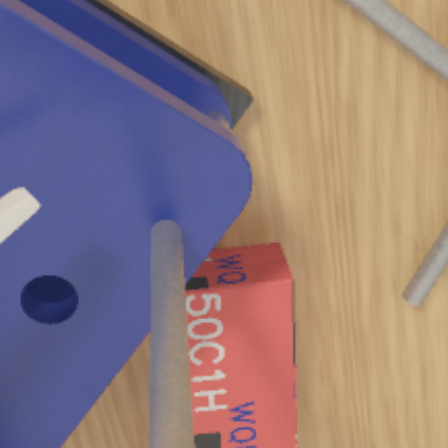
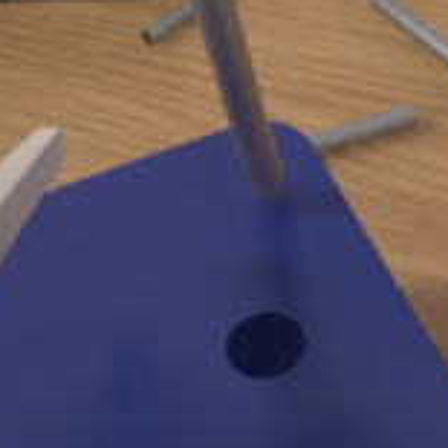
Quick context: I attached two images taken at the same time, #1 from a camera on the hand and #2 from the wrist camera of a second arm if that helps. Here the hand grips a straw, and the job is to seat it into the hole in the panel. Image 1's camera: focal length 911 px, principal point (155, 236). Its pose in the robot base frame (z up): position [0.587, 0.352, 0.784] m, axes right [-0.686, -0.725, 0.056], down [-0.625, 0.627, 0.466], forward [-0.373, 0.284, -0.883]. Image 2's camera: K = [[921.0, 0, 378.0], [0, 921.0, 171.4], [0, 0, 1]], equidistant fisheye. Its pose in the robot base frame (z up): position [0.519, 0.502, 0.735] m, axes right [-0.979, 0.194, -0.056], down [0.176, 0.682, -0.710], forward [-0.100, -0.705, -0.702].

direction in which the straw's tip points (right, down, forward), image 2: [0.13, 0.69, 0.71]
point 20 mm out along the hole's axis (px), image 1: (44, 359)
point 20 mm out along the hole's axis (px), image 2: (241, 252)
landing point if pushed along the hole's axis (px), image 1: (165, 225)
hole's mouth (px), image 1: (49, 300)

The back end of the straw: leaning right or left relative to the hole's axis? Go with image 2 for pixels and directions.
left

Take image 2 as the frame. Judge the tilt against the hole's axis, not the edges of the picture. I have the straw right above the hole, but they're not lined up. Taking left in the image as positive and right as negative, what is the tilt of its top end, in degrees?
4°
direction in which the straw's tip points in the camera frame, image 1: [0.00, -0.42, 0.91]
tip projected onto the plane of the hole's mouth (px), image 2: (271, 200)

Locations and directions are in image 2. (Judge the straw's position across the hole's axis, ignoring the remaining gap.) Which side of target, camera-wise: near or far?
Far.

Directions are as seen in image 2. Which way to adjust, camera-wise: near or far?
Near.
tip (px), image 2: (268, 187)

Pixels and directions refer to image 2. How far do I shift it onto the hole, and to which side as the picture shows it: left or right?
5.7 mm to the left

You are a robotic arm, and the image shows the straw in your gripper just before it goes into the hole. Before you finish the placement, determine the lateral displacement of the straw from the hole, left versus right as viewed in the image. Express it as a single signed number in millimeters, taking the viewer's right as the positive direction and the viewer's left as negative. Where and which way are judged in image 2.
+5.7 mm
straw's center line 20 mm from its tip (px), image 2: (239, 91)
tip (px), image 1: (166, 233)
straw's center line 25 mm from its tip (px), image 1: (168, 297)
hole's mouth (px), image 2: (265, 344)

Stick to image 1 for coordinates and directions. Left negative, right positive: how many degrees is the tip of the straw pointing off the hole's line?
3°

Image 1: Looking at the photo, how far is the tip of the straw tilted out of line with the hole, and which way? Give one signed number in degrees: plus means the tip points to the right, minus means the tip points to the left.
3°

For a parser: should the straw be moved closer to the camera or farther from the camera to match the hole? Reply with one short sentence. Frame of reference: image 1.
It should be moved farther from the camera.

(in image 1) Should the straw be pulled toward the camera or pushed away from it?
pushed
